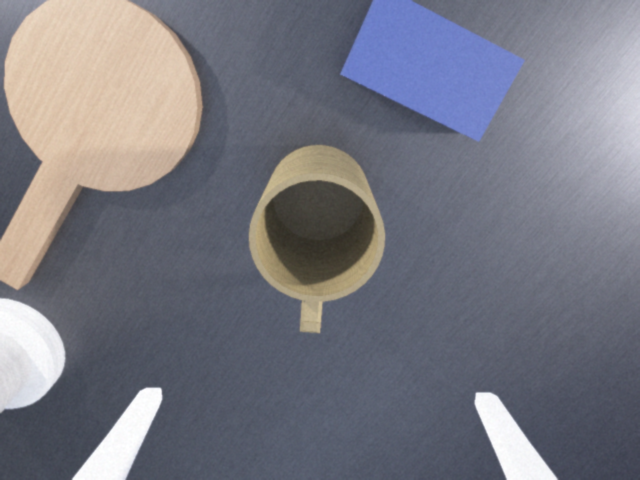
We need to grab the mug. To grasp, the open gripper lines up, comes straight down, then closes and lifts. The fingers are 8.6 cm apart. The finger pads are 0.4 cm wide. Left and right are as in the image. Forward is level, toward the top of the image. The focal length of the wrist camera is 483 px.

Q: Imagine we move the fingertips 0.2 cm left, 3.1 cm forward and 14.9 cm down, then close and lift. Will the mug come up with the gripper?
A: No
